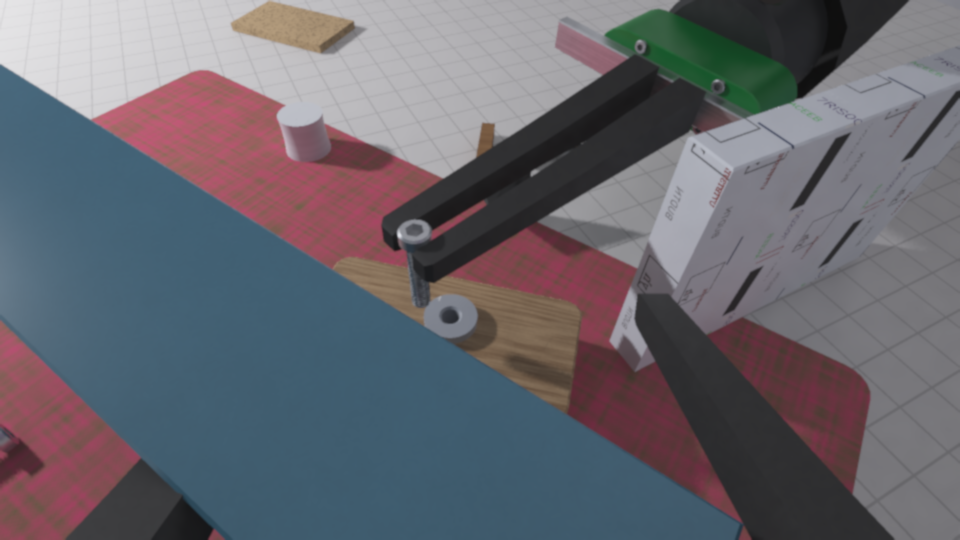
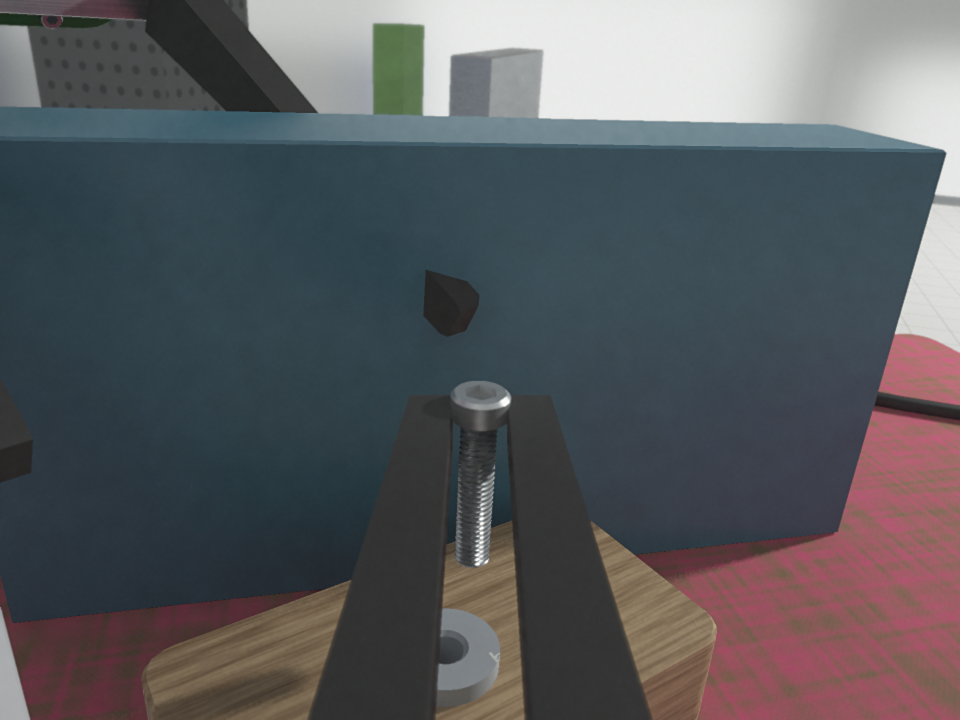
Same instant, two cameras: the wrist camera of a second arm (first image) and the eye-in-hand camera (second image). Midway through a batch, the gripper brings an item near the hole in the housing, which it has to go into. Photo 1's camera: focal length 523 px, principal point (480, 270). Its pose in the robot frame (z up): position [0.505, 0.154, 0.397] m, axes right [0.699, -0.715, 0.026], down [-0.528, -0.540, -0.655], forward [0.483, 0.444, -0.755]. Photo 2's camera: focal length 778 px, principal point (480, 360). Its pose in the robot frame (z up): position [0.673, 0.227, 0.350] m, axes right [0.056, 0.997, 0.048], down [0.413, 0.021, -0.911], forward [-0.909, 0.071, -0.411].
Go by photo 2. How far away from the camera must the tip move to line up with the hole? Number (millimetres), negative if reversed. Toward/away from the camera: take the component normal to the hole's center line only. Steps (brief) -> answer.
Photo 2: tip at (471, 557), hole at (445, 646)
Photo 1: tip at (421, 301), hole at (450, 315)
Let g be the gap along the axis, d the offset away from photo 2's camera, and s the offset to the right in photo 2
s ≈ 3.7 mm
In photo 2 it looks 14.3 mm out along the axis: 0.71 g + 0.7 d - 0.01 s = 14.3
In photo 1 it looks 4.8 mm out along the axis: 0.59 g - 0.5 d + 0.63 s = 4.8
Solving: g = 11.6 mm, d = 8.7 mm
So: -8.7
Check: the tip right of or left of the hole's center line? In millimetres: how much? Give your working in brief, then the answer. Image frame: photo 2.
Tip at (471, 557), hole at (445, 646)
Gap along the axis ≈ 11.6 mm
Pushed straight in, it lands at (469, 610)
Its miss has a component of 21.6 px right
Scale that way ≈ 5.84 px/mm
Offset = 21.6 / 5.84 = 3.7 mm
So: 3.7 mm right
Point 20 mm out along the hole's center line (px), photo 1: (449, 277)
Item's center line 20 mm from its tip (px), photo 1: (417, 258)
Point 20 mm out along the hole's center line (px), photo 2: (449, 549)
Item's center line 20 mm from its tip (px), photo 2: (477, 456)
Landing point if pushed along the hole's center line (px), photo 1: (423, 322)
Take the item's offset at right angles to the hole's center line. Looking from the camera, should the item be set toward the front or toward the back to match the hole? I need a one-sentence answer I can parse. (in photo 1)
It should be set toward the back.
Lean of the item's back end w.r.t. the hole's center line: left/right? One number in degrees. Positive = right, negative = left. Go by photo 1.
0
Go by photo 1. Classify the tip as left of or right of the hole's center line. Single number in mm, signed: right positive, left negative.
-9.2
